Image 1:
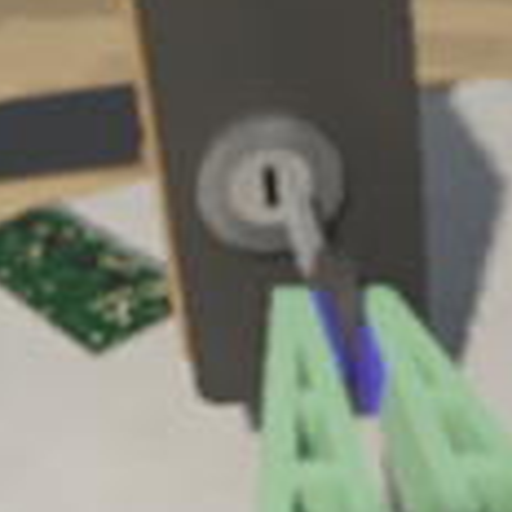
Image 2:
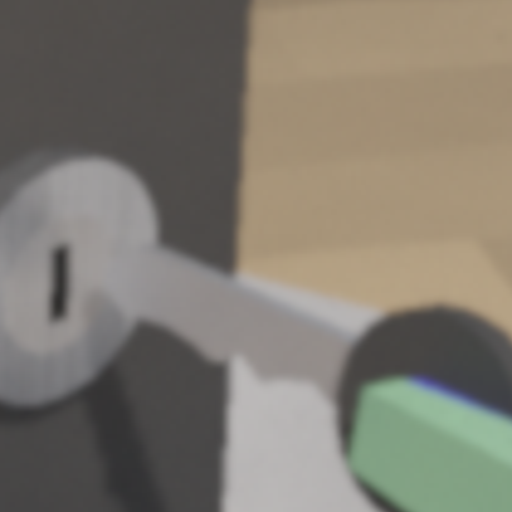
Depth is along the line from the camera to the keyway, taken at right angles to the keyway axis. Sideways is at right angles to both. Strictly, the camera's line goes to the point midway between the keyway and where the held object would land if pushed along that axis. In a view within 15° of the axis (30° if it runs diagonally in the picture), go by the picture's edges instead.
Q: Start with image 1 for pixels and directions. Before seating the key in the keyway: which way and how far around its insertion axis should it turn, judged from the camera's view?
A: counterclockwise 10°

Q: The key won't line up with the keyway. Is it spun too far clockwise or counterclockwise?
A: It's spun 10° too far clockwise.

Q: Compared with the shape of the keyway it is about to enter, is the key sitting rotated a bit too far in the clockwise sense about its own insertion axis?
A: Yes

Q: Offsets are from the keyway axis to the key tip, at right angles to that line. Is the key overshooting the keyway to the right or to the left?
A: right

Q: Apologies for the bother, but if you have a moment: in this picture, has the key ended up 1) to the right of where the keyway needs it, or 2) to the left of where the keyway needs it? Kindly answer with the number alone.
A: 1

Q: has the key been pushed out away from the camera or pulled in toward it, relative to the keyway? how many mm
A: pulled in toward the camera, 1.8 mm

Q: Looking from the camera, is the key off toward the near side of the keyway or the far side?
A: Near side
